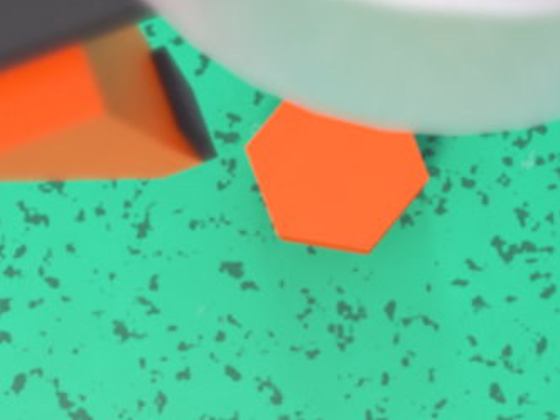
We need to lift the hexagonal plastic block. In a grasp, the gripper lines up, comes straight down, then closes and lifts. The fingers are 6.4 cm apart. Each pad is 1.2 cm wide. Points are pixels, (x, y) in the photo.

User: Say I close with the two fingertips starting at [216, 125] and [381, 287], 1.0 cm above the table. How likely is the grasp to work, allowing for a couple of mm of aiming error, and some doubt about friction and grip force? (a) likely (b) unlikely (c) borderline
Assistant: c
